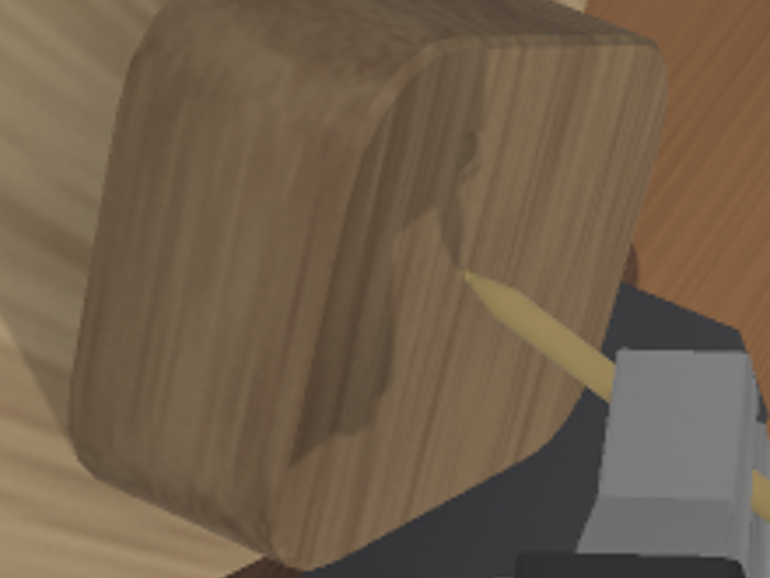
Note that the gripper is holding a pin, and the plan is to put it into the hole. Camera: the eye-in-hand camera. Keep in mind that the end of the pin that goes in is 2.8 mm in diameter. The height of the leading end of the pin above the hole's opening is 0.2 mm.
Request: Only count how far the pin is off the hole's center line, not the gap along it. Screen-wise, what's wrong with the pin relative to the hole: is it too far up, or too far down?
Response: It's too far down on the screen.

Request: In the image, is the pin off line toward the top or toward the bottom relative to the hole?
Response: Toward the bottom

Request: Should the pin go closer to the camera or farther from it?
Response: Closer

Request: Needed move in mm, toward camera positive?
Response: 5.7 mm

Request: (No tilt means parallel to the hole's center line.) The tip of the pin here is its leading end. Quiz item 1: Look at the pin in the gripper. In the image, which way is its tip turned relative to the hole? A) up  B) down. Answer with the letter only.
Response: A

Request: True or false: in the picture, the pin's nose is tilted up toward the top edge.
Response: True

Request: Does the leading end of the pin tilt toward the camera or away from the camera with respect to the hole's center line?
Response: toward

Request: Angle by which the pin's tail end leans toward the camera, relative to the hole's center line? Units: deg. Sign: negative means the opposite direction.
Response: -15.5
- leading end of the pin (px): [461, 270]
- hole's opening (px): [470, 152]
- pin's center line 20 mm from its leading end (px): [666, 424]
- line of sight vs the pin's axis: 81.7°
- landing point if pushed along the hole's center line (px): [458, 269]
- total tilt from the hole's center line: 21.6°
